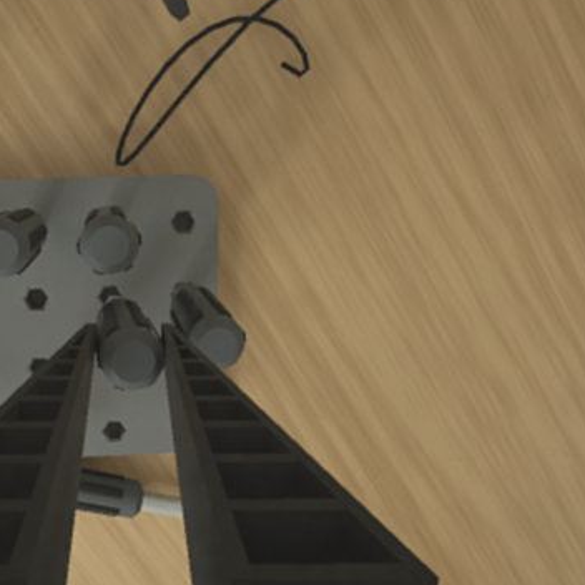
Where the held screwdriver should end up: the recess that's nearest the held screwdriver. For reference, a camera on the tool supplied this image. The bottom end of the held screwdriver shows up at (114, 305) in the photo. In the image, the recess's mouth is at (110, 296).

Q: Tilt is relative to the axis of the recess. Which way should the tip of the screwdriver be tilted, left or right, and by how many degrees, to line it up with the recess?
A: Right, 2 degrees
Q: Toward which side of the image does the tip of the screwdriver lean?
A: Left
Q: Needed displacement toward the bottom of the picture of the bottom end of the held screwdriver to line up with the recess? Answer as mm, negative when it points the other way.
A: -1.8
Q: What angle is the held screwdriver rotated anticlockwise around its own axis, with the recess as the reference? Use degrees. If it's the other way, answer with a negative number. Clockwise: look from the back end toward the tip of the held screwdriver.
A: -1
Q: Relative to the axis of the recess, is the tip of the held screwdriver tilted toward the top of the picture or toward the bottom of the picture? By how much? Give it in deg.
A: 3° down
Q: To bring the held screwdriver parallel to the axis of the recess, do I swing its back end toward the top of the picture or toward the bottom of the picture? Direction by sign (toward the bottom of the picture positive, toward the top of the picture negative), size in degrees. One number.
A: 3
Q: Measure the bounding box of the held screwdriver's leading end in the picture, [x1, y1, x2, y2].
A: [105, 297, 123, 313]
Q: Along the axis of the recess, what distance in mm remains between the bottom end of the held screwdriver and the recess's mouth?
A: Unclear when looking along the axis: about 2 to 28 mm. A side view would help.
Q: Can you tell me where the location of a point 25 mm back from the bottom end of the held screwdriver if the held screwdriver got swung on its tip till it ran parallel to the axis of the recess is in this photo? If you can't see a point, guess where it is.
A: (115, 319)
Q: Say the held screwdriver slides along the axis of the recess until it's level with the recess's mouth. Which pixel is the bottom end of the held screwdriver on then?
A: (114, 300)
